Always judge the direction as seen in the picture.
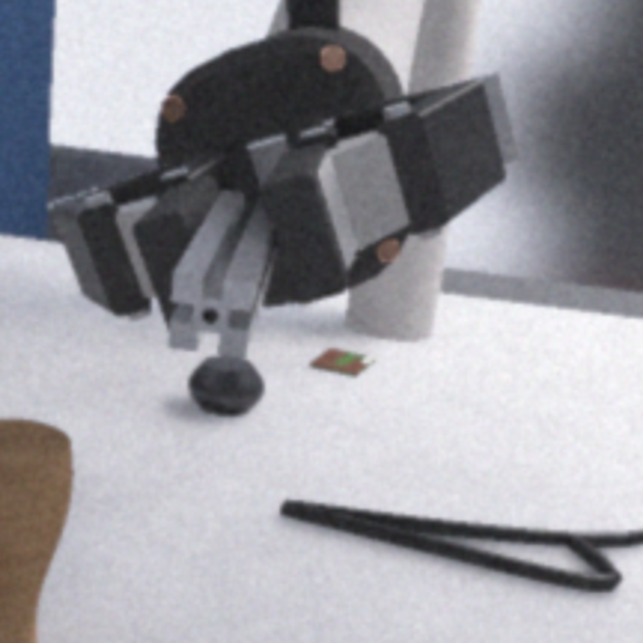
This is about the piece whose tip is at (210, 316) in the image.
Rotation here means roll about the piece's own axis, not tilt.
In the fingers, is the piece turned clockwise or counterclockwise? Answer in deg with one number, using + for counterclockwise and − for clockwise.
-24

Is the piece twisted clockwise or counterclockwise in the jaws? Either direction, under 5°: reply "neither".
Clockwise
